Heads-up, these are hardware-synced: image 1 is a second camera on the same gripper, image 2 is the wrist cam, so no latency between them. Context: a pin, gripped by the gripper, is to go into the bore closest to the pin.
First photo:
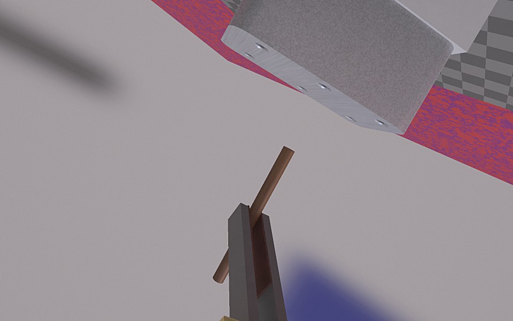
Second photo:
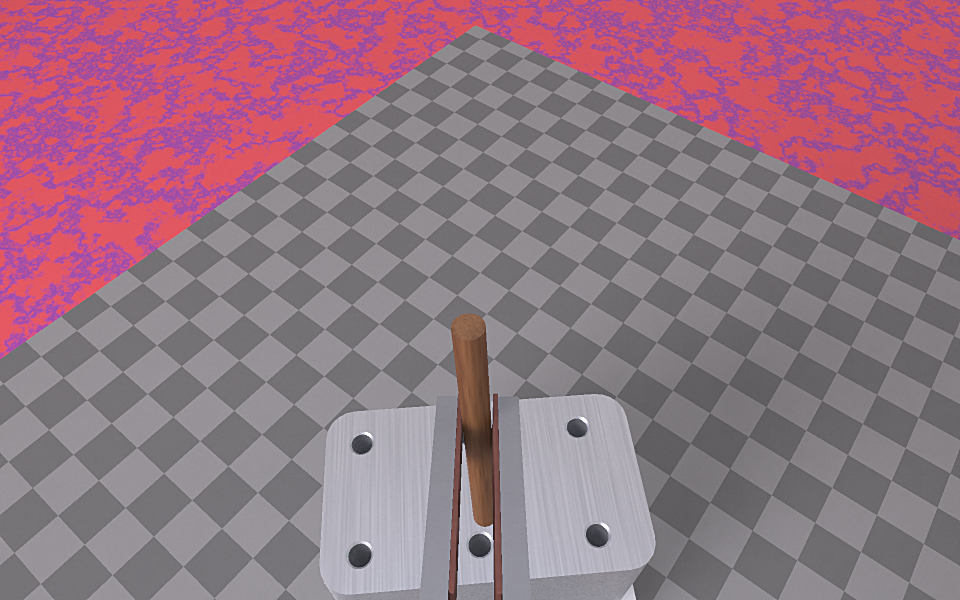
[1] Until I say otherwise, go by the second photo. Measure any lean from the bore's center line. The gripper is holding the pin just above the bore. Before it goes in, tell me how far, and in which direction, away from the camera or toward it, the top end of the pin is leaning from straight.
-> 4.6 degrees, away from the camera
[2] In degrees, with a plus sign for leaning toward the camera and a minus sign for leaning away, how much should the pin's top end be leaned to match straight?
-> +4.6°
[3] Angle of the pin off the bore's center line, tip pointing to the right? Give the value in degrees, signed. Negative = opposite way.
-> 3.1
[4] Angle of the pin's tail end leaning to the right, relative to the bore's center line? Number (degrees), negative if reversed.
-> -3.1
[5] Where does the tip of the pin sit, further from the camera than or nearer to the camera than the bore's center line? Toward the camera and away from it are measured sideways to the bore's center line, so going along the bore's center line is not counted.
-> nearer
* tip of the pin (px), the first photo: [289, 149]
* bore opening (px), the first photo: [323, 86]
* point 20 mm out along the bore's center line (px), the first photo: [300, 128]
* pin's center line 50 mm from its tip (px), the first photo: [235, 247]
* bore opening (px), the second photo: [479, 544]
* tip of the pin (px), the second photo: [485, 515]
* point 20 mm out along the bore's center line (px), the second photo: [480, 518]
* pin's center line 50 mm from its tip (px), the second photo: [473, 390]
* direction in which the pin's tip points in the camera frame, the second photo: [0.04, 0.66, 0.75]
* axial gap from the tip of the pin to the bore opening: 30.1 mm
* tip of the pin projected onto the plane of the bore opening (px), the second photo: [483, 555]
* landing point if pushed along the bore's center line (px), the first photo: [324, 85]
